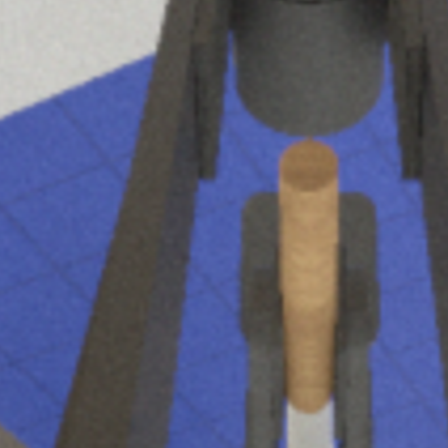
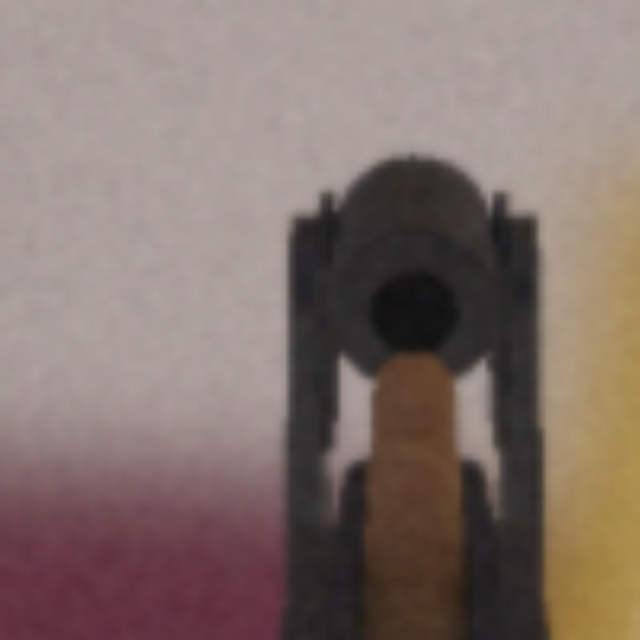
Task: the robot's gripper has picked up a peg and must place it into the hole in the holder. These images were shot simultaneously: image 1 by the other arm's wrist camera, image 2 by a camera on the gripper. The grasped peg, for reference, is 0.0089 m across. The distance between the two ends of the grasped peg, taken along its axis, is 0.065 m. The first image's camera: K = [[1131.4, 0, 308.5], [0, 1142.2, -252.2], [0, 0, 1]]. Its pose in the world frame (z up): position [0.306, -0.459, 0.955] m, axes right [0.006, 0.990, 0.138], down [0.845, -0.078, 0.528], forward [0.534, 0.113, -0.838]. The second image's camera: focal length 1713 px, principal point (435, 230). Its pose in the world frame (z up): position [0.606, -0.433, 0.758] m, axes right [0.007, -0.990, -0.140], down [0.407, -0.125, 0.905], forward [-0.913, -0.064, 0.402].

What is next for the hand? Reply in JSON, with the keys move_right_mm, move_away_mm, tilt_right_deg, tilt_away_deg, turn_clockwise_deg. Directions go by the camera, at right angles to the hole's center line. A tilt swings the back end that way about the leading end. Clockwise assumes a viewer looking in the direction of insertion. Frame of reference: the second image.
{"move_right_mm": 0.0, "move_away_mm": 0.0, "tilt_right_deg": 0, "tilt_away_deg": 0, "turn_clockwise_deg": 0}
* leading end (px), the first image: (309, 165)
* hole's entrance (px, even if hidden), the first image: (309, 75)
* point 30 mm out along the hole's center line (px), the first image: (309, 206)
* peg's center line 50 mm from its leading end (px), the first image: (309, 344)
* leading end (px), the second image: (414, 391)
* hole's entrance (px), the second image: (414, 313)
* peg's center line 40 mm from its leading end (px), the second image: (414, 607)
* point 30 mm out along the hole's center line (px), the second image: (414, 437)
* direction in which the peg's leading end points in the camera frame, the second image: [-0.01, -0.37, 0.93]
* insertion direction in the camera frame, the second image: [-0.01, -0.37, 0.93]
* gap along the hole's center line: 19.9 mm
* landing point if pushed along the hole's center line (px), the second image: (414, 313)
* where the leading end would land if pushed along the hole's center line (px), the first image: (309, 75)
